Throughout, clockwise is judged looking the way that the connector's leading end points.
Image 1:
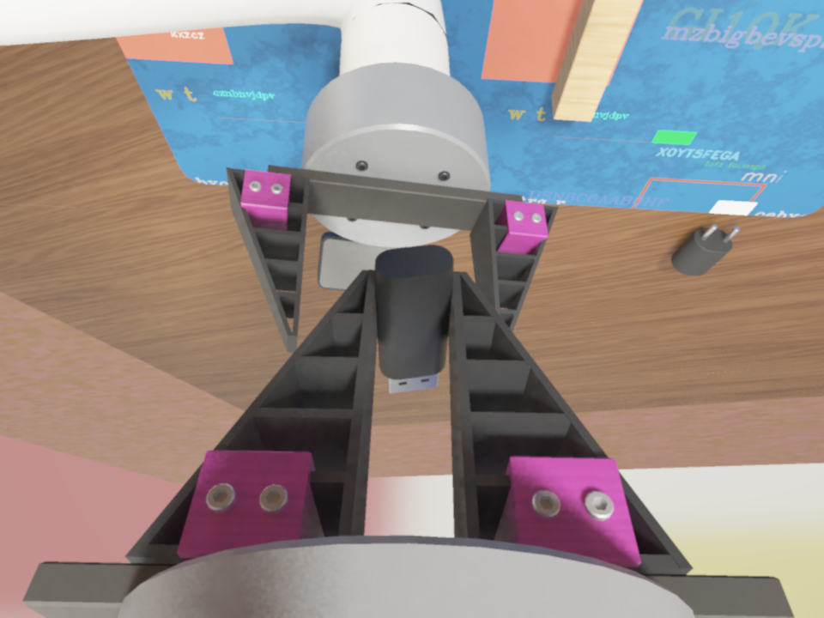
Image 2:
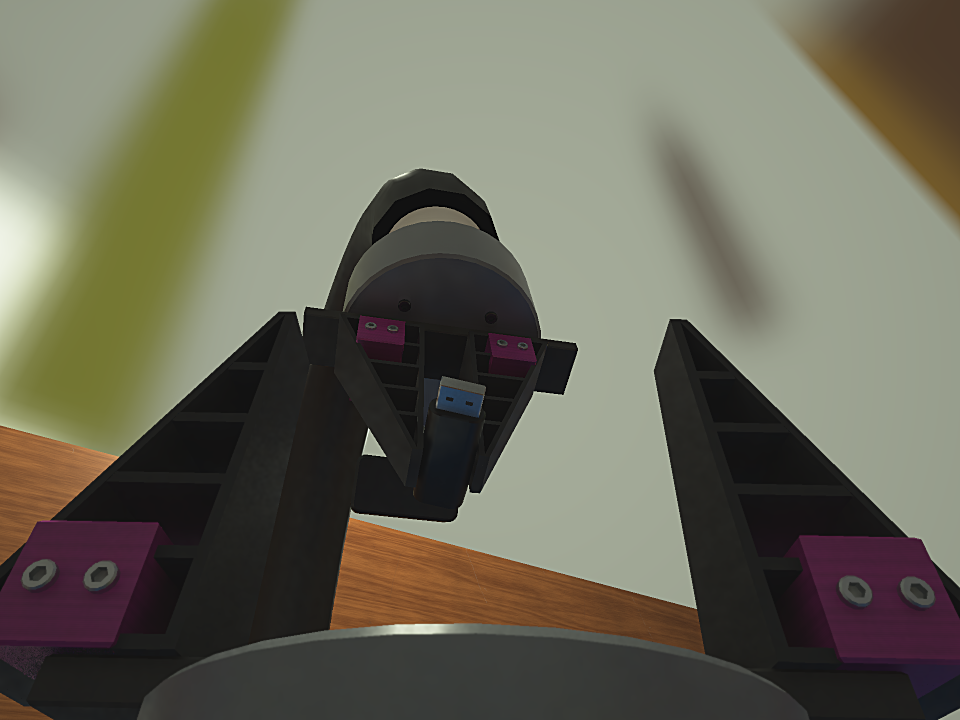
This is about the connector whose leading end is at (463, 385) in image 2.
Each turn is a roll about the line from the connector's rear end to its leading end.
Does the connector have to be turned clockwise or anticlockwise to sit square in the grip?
Clockwise
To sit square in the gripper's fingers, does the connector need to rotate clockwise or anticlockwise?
Clockwise
